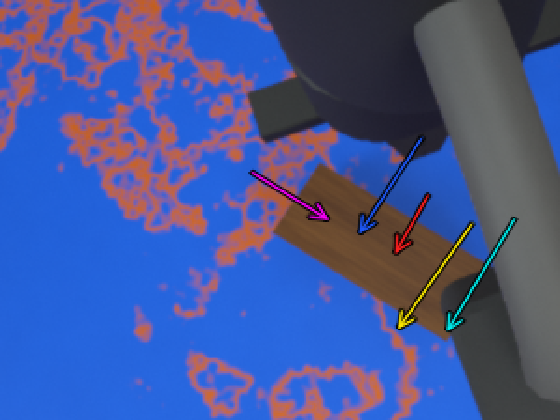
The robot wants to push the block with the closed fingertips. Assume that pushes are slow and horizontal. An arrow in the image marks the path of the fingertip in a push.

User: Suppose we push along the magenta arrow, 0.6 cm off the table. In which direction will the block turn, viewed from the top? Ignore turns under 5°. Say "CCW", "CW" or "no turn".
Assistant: no turn
